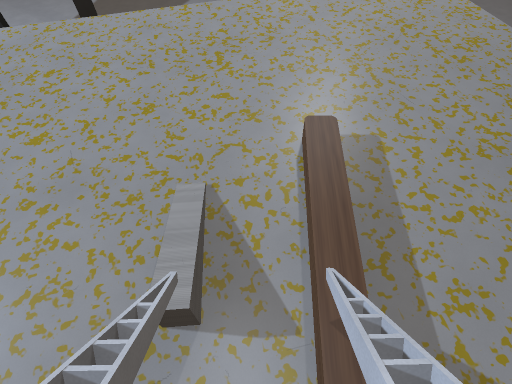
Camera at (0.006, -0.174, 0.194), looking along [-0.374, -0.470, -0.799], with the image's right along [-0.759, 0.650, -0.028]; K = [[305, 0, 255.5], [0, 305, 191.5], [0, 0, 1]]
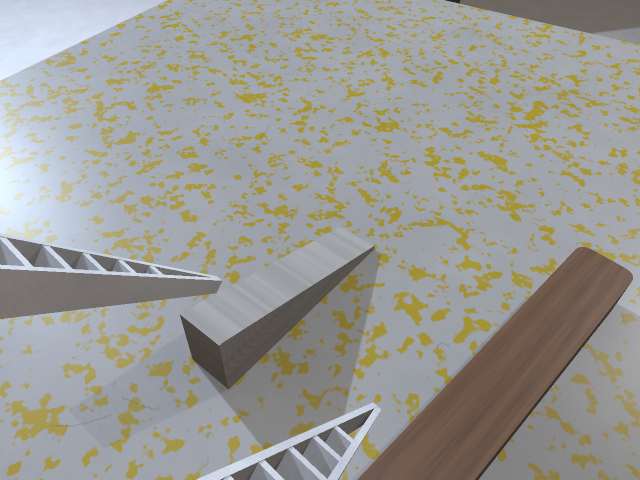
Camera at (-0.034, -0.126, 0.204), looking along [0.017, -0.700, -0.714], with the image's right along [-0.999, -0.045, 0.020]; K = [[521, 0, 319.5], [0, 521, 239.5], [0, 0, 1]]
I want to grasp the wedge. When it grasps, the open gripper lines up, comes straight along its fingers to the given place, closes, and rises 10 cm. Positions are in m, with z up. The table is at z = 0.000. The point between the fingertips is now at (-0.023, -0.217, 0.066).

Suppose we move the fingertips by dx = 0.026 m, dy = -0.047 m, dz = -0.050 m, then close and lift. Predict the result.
It's held firmly, and lifts cleanly.

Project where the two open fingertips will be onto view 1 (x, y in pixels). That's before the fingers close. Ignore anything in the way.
(119, 278) and (225, 275)

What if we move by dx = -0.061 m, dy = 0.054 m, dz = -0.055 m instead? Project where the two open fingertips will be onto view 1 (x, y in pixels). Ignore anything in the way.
(341, 313) and (455, 311)

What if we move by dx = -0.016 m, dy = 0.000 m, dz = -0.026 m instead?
(214, 276) and (338, 273)
